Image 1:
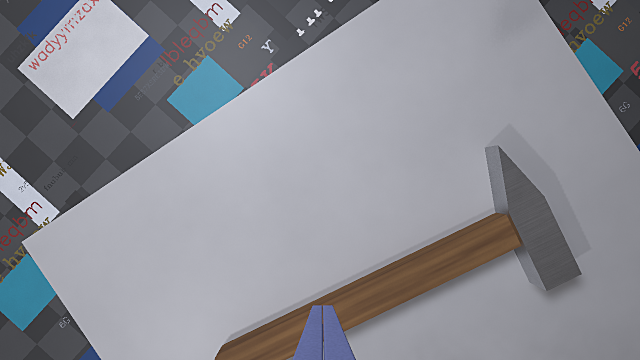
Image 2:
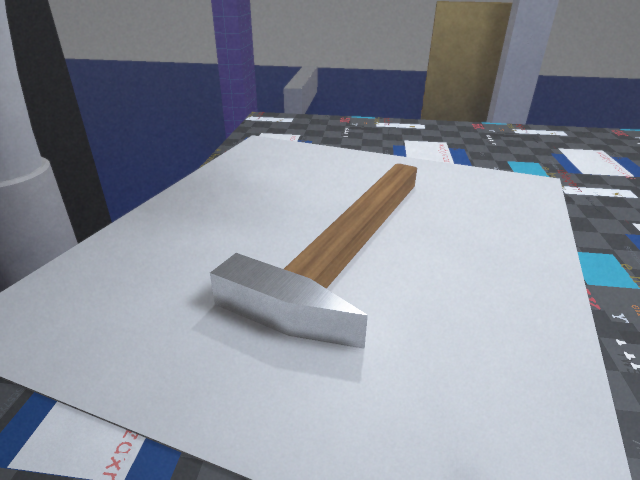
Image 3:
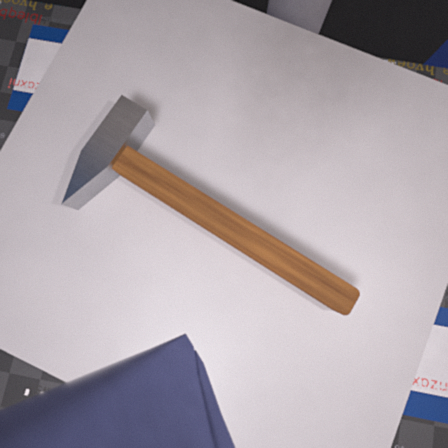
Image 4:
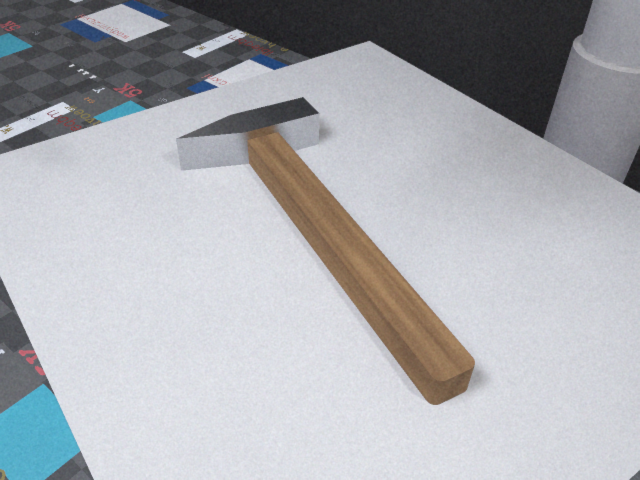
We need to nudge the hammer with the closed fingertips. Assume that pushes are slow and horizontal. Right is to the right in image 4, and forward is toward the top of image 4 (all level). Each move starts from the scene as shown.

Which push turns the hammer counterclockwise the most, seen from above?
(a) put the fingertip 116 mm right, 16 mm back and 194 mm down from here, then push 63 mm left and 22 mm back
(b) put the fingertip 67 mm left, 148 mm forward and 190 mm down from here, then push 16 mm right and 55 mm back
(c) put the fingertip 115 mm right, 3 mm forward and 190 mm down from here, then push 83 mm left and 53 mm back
(b)

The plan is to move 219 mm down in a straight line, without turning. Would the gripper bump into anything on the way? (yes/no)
yes

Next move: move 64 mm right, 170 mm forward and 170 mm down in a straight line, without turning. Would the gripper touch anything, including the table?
No.

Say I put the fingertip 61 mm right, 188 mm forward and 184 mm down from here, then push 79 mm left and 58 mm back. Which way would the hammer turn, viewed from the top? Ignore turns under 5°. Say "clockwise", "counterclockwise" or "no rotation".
no rotation

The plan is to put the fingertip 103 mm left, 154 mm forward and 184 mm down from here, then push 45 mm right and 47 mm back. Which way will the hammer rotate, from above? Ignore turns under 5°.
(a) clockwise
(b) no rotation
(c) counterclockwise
c

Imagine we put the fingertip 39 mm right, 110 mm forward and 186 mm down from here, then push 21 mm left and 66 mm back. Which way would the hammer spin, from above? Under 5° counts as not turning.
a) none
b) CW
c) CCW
b

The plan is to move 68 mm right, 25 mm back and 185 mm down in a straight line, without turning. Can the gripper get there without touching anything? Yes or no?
No

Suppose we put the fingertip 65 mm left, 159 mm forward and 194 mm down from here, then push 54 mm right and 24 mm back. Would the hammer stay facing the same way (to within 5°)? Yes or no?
Yes
